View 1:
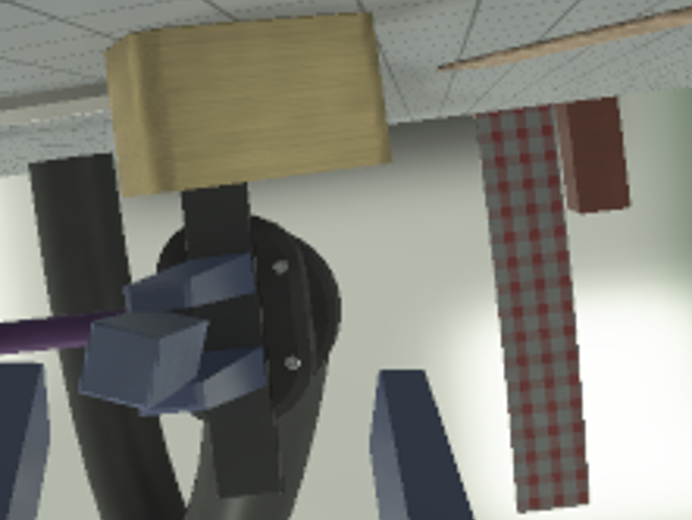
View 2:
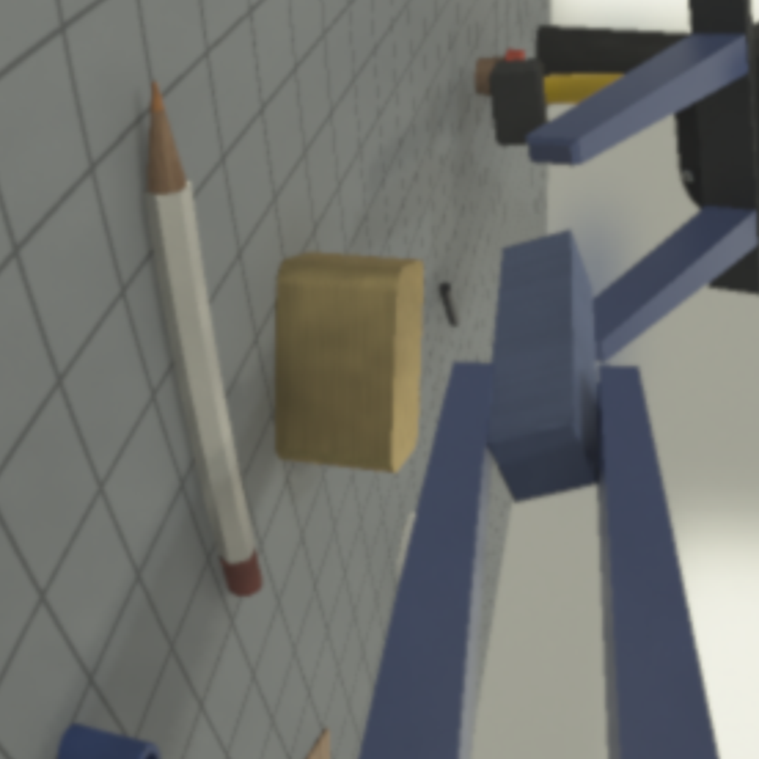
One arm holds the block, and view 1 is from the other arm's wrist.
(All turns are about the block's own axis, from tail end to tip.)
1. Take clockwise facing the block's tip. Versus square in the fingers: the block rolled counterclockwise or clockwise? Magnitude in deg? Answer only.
clockwise, 19 deg
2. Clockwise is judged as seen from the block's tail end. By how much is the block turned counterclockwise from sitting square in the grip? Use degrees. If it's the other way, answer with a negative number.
19
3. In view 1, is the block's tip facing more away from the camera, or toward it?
toward
